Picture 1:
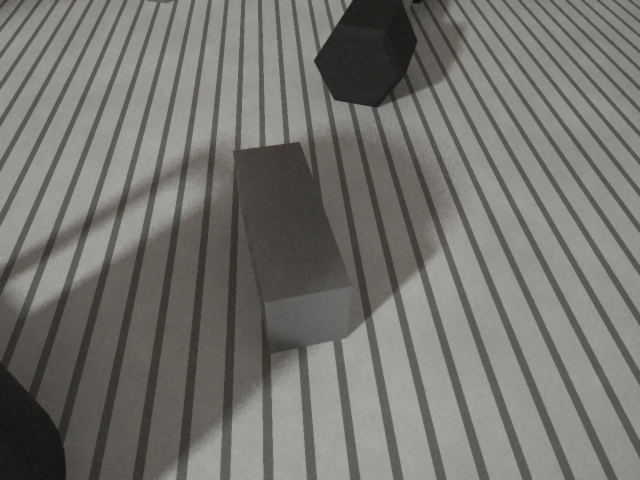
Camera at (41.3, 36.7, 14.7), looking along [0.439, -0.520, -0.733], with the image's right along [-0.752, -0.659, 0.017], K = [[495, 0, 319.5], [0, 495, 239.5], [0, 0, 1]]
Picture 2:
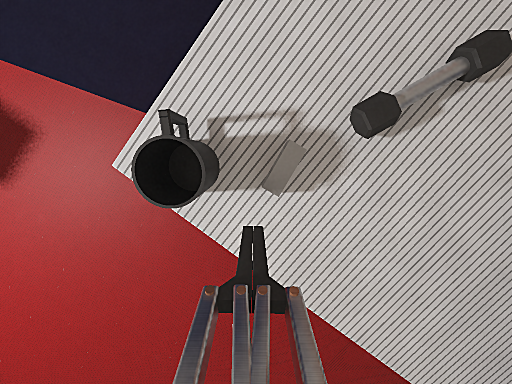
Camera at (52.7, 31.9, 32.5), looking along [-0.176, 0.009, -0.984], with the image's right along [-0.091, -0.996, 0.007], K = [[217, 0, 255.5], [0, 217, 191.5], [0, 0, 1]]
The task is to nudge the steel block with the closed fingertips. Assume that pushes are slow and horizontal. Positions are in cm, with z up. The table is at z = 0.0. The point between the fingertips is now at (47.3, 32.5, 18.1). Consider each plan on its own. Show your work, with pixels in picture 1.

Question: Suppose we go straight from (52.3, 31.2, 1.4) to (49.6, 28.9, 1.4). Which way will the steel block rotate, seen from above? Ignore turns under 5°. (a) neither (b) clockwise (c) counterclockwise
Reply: Center of mass: (286, 238)
Path: (181, 258) to (282, 260)
Looking along the push, its line passes 1.0 cm right of the center of mass.
Pushing on the right turns it counterclockwise.
Answer: c

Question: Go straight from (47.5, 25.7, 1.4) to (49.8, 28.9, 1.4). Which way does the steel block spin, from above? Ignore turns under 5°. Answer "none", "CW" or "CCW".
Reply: Center of mass: (286, 238)
Path: (383, 242) to (277, 260)
Looking along the push, its line passes 0.9 cm left of the center of mass.
Pushing on the left turns it clockwise.
Answer: CW

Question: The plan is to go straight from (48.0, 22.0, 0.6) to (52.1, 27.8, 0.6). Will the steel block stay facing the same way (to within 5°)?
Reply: Center of mass: (286, 238)
Path: (424, 200) to (256, 227)
Looking along the push, its line passes 1.6 cm right of the center of mass.
Pushing on the right turns it counterclockwise.
Answer: No.

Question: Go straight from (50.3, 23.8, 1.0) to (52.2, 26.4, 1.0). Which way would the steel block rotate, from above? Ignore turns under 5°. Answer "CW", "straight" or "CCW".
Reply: Center of mass: (286, 238)
Path: (355, 189) to (279, 201)
Looking along the push, its line passes 2.5 cm right of the center of mass.
Pushing on the right turns it counterclockwise.
Answer: CCW

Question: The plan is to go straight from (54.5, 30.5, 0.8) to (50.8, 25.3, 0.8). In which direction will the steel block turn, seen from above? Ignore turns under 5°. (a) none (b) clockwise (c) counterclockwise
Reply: Center of mass: (286, 238)
Path: (162, 231) to (322, 206)
Looking along the push, its line passes 2.0 cm left of the center of mass.
Pushing on the left turns it clockwise.
Answer: b
